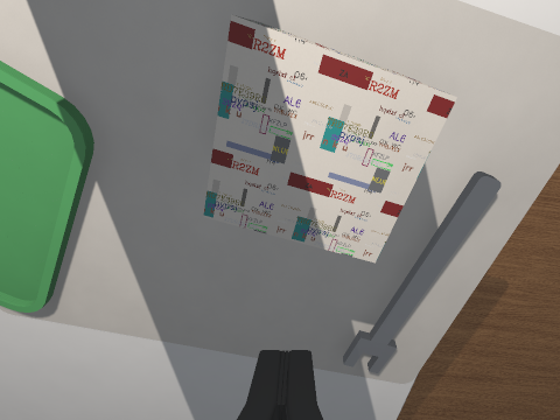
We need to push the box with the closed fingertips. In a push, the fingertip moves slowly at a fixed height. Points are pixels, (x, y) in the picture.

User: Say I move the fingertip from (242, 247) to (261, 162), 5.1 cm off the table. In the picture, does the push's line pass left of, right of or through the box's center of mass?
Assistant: Left of it

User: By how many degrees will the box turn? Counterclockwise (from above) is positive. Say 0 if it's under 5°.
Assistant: -13
